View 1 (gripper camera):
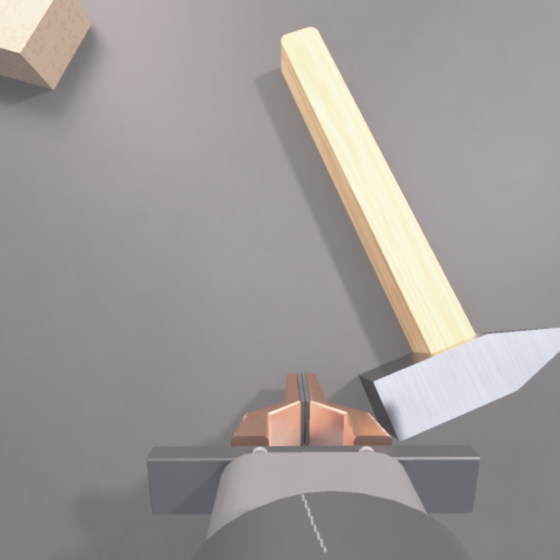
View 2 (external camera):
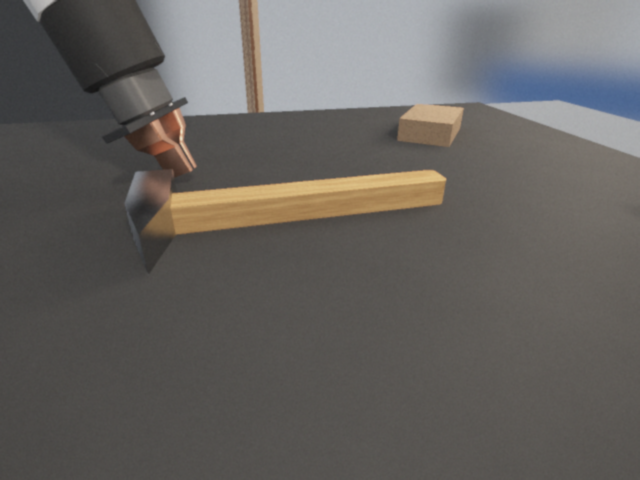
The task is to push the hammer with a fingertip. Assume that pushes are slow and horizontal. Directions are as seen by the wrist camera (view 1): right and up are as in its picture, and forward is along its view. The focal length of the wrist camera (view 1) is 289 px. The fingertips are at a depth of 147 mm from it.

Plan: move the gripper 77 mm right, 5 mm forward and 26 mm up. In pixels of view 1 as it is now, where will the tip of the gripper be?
[447, 340]

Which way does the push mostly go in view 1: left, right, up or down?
right

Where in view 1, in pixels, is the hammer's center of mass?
[440, 346]

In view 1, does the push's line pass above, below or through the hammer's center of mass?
Through it

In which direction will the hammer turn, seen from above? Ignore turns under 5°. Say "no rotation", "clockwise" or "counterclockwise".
no rotation
